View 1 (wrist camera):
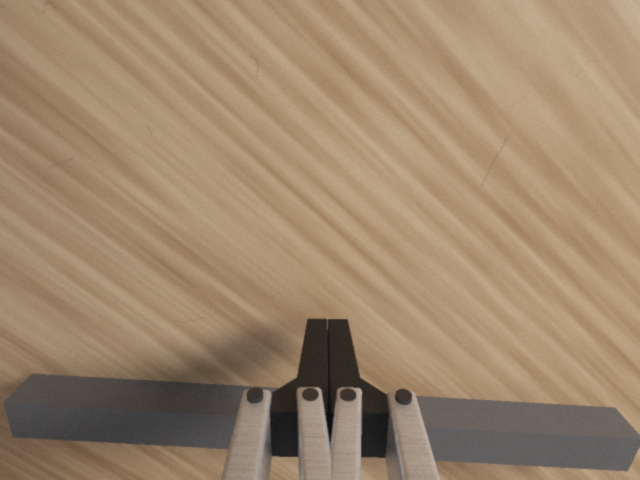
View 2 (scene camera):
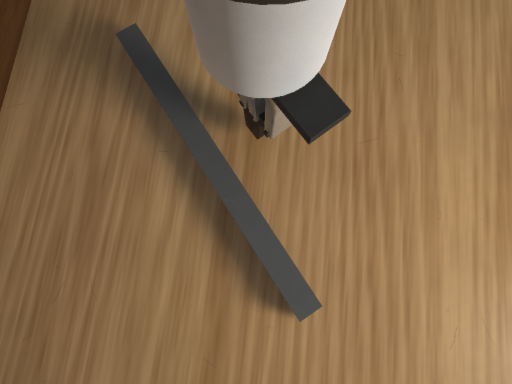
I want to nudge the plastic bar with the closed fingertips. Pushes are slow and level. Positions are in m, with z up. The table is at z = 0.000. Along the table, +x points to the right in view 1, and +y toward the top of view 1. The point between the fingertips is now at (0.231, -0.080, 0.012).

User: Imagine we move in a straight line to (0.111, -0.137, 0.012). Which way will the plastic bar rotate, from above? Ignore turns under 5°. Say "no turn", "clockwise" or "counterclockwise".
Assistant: counterclockwise

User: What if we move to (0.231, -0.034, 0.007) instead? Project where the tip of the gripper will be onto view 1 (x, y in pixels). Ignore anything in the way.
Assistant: (328, 218)

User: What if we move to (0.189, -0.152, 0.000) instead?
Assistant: (236, 452)
